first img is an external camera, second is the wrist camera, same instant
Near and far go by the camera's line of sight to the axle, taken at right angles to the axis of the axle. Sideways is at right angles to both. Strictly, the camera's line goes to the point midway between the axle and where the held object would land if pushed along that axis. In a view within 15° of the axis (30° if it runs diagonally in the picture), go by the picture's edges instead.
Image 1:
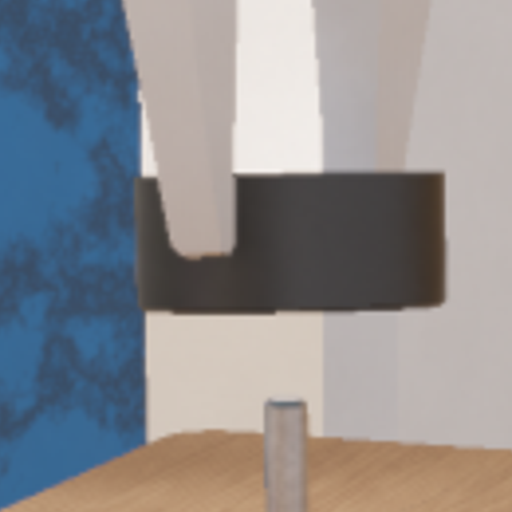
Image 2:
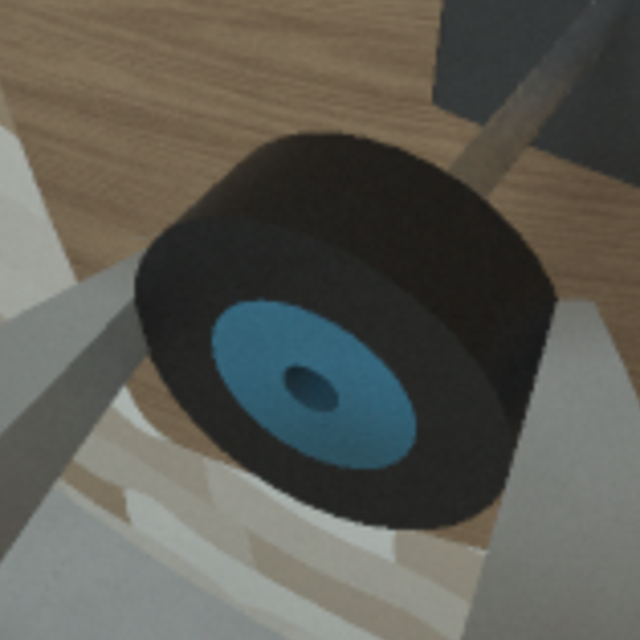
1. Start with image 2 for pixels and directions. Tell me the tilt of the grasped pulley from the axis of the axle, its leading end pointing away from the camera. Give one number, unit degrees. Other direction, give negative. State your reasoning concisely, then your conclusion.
If it were straight, the grasped pulley would be seen about 54° from end-on
It's seen about 47° from end-on
Its rear end leans 54 - 47 = 7° toward the camera, so its leading end points away from the camera
Answer: +7
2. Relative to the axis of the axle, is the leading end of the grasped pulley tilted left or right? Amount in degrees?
Left, 3°
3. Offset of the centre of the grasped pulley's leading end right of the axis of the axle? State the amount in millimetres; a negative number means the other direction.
+0.7
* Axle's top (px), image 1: (285, 398)
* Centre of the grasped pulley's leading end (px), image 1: (292, 308)
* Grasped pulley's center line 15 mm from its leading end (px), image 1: (290, 207)
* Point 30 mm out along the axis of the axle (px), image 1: (283, 198)
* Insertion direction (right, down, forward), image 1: [0.00, 0.97, 0.24]
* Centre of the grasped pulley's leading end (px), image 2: (384, 289)
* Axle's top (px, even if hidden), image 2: (436, 219)
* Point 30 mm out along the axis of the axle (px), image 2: (311, 365)
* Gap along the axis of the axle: 13.7 mm
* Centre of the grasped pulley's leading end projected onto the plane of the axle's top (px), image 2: (437, 227)
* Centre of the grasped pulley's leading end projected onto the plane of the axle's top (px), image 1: (293, 399)
